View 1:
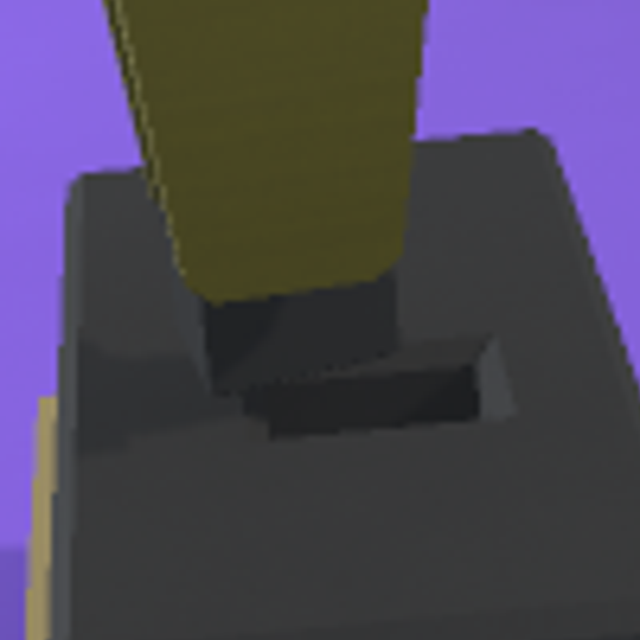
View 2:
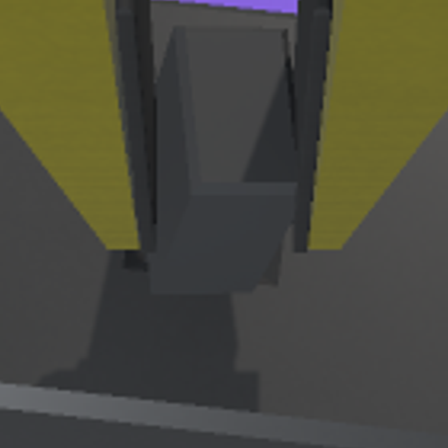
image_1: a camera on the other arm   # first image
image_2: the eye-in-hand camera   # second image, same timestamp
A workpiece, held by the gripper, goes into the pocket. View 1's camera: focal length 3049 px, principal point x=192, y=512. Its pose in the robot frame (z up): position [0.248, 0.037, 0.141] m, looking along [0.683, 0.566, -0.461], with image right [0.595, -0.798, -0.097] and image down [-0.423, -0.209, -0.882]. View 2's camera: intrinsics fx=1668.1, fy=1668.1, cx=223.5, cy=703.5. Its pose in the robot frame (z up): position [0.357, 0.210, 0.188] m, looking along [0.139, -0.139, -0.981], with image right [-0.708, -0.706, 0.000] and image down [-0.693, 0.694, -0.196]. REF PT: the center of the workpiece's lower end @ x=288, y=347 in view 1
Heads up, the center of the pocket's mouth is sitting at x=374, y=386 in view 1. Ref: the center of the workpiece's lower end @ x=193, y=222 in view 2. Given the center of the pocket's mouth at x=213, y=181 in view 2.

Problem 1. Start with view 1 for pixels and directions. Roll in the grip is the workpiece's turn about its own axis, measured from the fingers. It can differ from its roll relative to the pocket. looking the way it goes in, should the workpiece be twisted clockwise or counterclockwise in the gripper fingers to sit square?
clockwise
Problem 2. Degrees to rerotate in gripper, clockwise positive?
+6°
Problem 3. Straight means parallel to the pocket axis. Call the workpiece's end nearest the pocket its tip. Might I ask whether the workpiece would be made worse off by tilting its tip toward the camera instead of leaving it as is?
No
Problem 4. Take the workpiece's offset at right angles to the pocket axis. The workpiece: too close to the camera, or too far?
Too far
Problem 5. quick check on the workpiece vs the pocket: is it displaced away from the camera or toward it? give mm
away from the camera, 0.9 mm
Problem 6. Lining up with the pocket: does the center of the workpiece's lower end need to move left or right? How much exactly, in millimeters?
6.1 mm right
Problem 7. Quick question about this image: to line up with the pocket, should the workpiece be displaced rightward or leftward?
It should be displaced rightward.
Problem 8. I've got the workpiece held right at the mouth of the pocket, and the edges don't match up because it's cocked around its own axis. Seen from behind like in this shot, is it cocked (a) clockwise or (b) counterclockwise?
b
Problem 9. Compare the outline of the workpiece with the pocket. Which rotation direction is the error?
Counterclockwise
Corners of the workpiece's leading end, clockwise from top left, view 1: x=190, y=338, x=354, y=298, x=387, y=356, x=219, y=397
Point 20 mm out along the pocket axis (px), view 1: x=354, y=130
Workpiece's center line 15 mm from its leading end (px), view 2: x=227, y=141
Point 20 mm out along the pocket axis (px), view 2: x=211, y=57
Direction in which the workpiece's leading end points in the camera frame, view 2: [-0.20, 0.16, 0.97]
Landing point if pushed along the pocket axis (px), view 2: x=193, y=239
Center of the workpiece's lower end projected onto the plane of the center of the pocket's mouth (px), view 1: x=292, y=388
